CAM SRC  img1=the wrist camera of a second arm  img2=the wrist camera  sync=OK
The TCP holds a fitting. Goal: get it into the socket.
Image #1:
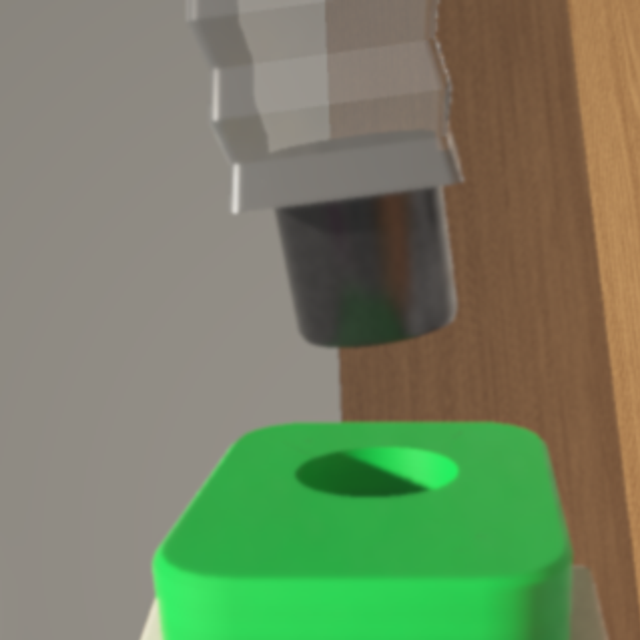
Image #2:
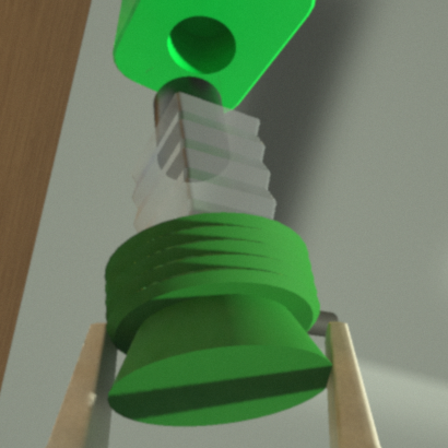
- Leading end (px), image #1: x=378, y=325
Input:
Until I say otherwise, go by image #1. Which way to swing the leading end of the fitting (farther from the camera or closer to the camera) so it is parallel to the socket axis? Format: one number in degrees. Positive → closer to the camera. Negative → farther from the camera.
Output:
4
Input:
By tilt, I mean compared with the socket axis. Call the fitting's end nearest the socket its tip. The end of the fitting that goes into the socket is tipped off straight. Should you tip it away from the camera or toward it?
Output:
toward
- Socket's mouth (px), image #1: x=376, y=470
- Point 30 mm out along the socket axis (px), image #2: x=195, y=142
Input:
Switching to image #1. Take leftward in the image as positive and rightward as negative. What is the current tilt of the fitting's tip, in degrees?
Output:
-7°
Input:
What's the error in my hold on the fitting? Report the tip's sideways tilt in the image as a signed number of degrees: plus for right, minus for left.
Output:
7°
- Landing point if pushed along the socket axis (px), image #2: x=190, y=62
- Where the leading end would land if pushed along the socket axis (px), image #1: x=382, y=454
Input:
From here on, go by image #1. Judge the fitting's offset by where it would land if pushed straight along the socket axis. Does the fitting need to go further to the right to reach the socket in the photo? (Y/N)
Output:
N
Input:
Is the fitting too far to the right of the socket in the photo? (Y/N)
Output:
Y
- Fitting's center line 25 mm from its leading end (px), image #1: x=334, y=51
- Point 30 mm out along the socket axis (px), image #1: x=366, y=150
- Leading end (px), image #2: x=187, y=102
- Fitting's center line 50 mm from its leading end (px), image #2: x=210, y=288
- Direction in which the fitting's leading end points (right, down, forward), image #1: [0.12, 0.89, 0.44]
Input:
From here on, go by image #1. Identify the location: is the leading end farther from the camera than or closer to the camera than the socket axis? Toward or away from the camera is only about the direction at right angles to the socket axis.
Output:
Farther
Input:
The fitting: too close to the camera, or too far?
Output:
Too far
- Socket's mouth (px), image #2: x=202, y=46
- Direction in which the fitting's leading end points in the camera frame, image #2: [-0.13, -0.87, 0.47]
